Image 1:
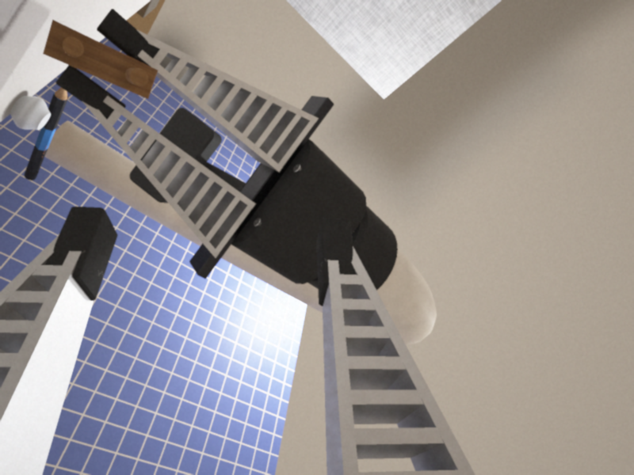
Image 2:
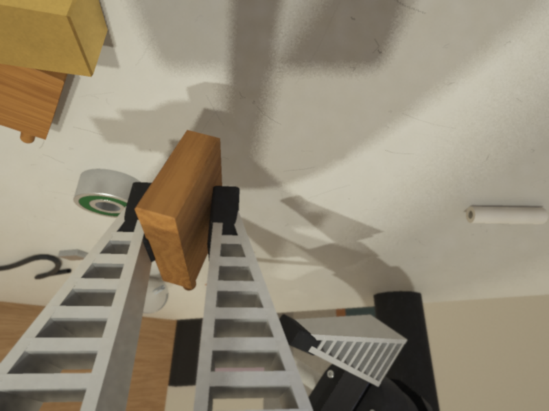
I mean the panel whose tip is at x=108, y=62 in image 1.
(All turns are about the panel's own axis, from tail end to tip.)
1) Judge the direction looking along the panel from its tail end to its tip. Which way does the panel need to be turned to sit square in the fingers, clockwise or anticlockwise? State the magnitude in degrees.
16 degrees anticlockwise

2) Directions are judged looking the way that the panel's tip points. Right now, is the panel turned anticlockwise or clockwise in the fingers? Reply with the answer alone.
clockwise
